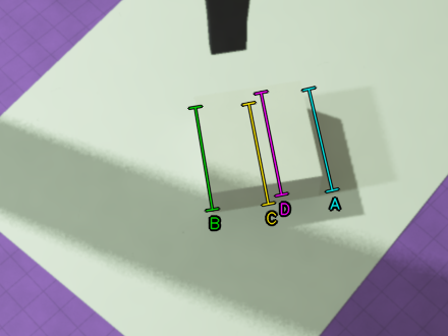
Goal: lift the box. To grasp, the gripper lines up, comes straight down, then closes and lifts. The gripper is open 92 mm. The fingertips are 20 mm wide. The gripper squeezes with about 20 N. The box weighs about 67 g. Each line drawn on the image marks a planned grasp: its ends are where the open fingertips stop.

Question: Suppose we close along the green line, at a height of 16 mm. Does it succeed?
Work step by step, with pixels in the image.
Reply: Open fingertips: (195, 107) and (212, 209)
Way in: clear.
The fingers overlap it by 21 mm from their tips.
Width at the pads: 84 mm
Once gripped, the pads press on it head-on.
Weight: about 67 g
Center of mass: (256, 146), 40 mm horizontally from the middle of where it's gripped
The pads can hold that.
Answer: Yes.
